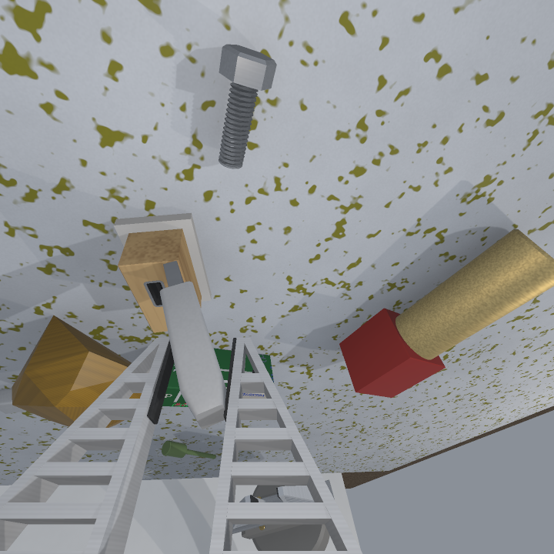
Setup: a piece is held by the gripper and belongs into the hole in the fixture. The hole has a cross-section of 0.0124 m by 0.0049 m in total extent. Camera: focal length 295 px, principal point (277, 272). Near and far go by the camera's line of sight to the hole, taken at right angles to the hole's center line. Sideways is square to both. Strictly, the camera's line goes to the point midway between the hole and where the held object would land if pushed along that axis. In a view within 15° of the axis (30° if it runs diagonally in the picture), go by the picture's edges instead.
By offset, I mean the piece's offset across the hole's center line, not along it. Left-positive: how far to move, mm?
4 mm
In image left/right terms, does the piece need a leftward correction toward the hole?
Yes
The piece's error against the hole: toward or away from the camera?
Toward
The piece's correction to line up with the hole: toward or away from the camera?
Away
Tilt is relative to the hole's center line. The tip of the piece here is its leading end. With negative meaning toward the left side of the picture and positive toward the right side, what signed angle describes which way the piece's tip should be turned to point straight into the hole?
+14°
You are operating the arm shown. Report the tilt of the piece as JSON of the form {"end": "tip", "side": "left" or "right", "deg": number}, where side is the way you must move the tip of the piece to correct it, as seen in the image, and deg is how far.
{"end": "tip", "side": "right", "deg": 14}
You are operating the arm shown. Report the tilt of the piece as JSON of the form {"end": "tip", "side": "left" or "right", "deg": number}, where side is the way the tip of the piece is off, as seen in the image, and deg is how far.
{"end": "tip", "side": "left", "deg": 14}
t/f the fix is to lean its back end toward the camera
false
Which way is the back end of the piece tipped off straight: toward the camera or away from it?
The back end is tipped toward the camera.
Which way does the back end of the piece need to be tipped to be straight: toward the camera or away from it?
The back end needs to be tipped away from the camera.
